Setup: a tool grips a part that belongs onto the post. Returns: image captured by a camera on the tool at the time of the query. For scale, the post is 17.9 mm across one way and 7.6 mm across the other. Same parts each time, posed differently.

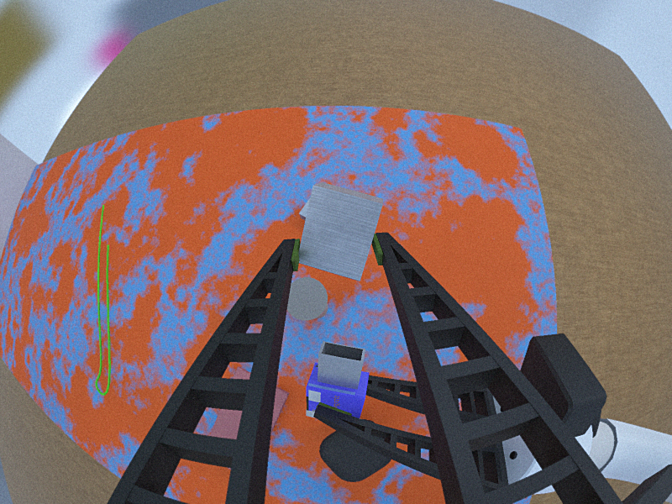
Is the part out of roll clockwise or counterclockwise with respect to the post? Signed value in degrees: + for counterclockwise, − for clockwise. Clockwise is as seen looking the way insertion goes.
0
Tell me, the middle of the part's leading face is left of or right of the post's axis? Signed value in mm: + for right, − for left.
-7
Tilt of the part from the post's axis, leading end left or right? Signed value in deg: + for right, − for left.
-9
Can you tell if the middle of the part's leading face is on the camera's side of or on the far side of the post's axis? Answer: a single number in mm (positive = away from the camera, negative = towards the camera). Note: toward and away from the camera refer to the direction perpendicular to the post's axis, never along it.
14
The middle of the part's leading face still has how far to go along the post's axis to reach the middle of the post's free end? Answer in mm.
31 mm

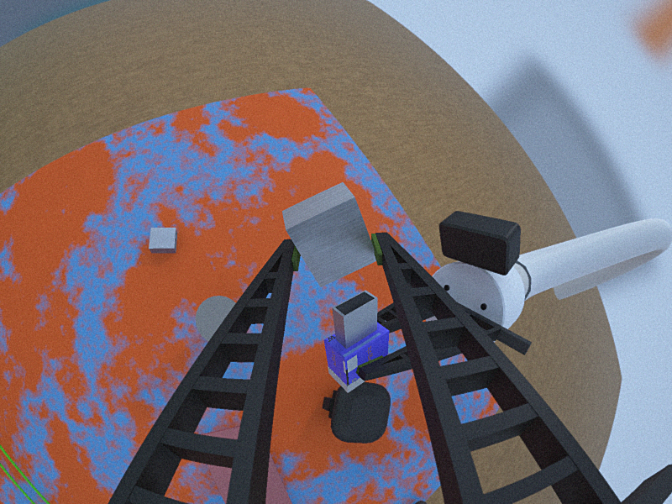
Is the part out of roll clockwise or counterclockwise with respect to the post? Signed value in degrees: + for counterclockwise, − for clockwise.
-23
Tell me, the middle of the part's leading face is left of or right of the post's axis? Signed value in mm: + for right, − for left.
-3
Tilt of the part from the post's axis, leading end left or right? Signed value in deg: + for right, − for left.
16
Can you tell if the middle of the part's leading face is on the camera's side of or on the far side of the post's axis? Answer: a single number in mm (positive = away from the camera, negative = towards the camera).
5
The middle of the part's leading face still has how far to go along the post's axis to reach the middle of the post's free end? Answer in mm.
16 mm

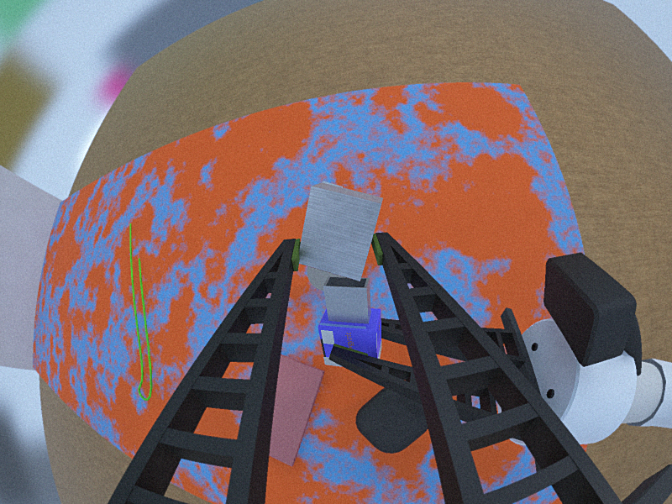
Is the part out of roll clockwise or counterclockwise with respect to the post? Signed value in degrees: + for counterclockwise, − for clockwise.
2
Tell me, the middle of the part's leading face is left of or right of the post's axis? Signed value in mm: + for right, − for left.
-5
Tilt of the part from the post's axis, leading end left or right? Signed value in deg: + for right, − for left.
-18
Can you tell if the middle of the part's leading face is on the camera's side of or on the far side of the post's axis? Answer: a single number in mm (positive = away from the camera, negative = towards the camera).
-3
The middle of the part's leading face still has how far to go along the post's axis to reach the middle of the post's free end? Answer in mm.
10 mm

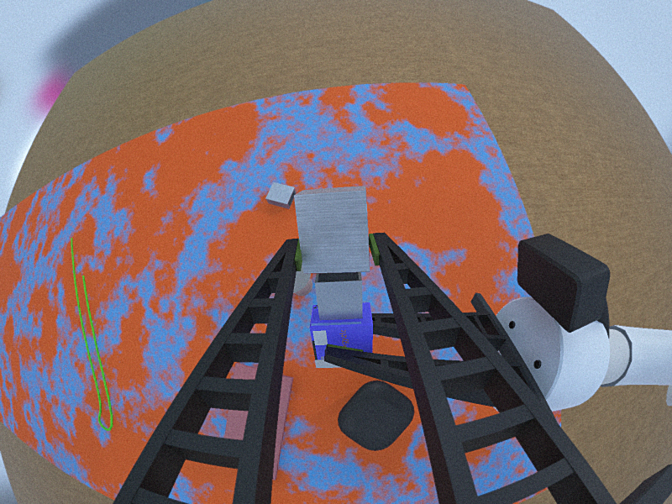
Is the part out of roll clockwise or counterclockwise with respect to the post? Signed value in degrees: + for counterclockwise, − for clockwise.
-5
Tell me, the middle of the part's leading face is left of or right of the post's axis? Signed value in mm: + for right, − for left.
0
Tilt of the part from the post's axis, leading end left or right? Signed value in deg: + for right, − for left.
0
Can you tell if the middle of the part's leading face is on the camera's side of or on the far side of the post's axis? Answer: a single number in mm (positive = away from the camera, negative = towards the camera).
0
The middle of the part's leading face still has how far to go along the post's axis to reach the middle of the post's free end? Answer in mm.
5 mm
